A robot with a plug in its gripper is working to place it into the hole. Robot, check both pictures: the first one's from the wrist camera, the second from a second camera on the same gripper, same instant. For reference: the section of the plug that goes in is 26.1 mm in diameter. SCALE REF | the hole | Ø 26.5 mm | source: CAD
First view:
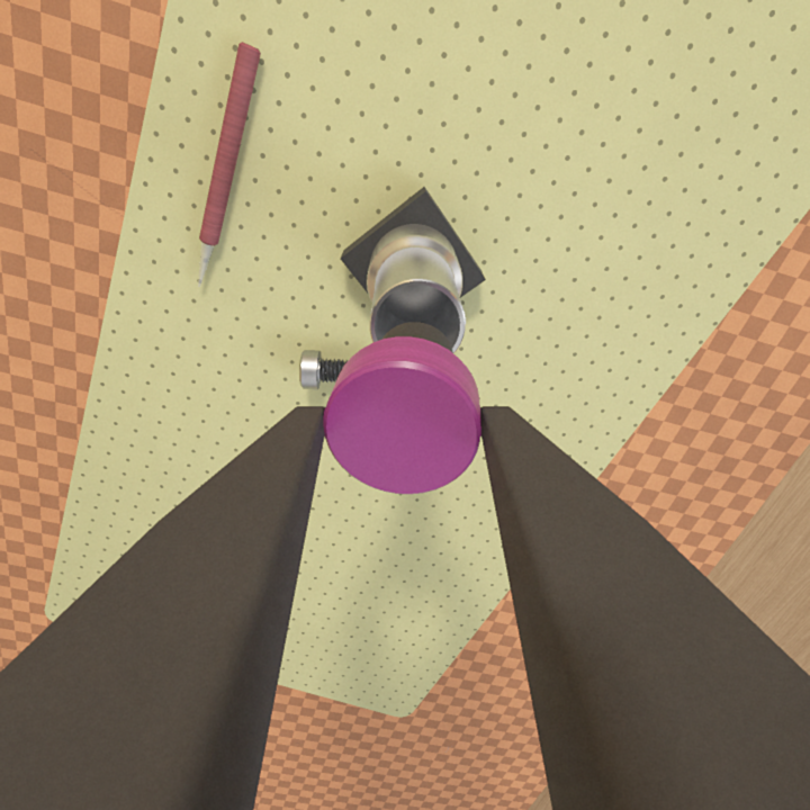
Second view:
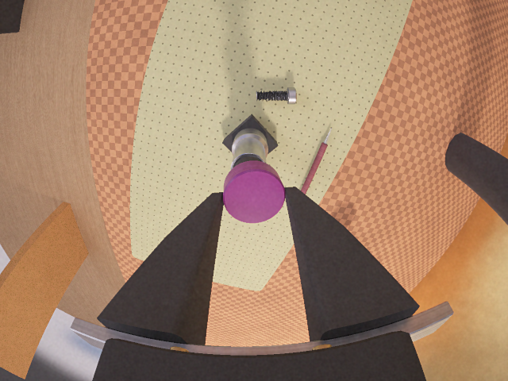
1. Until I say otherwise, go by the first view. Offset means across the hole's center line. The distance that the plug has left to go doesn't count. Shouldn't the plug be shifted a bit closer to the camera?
Yes

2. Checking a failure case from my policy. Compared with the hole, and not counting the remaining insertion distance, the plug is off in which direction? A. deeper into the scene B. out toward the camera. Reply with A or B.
A

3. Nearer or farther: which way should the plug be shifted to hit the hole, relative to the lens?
Nearer

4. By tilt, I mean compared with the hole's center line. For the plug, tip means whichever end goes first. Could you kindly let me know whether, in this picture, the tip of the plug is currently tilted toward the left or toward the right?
The tip is tilted toward the right.

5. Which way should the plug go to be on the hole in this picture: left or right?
right

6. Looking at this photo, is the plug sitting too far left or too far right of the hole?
It's sitting too far left.

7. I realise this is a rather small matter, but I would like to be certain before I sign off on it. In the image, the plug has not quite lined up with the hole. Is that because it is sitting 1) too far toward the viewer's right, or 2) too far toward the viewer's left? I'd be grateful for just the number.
2
